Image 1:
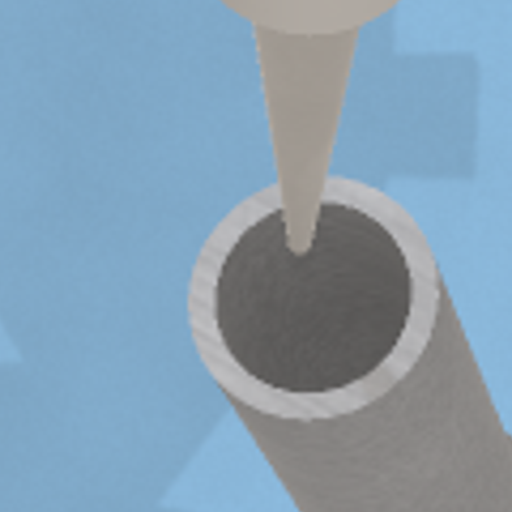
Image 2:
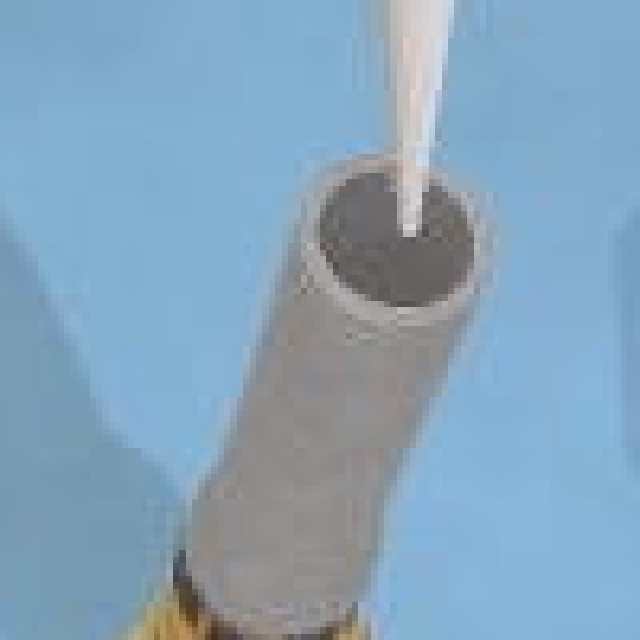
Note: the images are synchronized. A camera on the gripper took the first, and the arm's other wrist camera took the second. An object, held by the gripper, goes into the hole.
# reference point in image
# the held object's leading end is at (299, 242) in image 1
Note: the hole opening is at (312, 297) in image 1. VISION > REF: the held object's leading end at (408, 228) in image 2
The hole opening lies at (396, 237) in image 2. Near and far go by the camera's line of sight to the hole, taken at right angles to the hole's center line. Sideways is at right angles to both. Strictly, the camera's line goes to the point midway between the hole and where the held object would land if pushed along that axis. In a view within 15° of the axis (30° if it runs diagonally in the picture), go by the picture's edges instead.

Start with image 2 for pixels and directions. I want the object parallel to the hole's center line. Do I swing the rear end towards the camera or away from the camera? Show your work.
Tip at (408, 228)
30 mm back along its center line: (413, 47)
If it were straight, that would be at (477, 46)
The difference has a component of 20.2 px towards the camera
At about 9.65 px/mm, that's 20.2 / 9.65 = 2.1 mm
Its rear end leans asin(2.1 / 30) = 4° that way, so its tip points away from the camera
Answer: Away
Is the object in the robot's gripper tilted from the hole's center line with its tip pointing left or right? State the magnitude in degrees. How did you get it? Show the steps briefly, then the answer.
Tip at (408, 228)
30 mm back along its center line: (413, 47)
If it were straight, that would be at (477, 46)
The difference has a component of 59.7 px left
At about 11.92 px/mm, that's 59.7 / 11.92 = 5.0 mm
Its rear end leans asin(5.0 / 30) = 10° that way, so its tip points right
Answer: Right, 10 degrees
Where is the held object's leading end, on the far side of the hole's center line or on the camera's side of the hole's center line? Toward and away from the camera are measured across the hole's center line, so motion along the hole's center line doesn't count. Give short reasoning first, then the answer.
Image 2: tip at (408, 228), hole at (396, 237)
Image 1: tip at (299, 242), hole at (312, 297)
Let g be the gap along the axis, d the offset away from image 2's camera, and s the offset to the right in image 2
s ≈ 0.7 mm
In image 2 it looks 1.2 mm out along the axis: 0.54 g + 0.84 d = 1.2
In image 1 it looks 4.0 mm out along the axis: 0.36 g - 0.67 d + 0.65 s = 4.0
Solving: g = 5.7 mm, d = -2.2 mm
Answer: Camera's side
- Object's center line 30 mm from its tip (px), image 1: (304, 83)
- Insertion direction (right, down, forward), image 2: [-0.21, 0.44, 0.87]
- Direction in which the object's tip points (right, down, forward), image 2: [-0.03, 0.44, 0.90]
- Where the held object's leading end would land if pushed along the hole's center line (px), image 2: (396, 258)
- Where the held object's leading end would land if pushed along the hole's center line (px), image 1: (312, 267)
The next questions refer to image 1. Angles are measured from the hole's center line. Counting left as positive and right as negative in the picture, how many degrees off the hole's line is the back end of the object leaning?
-10°
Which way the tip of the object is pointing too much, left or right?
It points too much to the left.
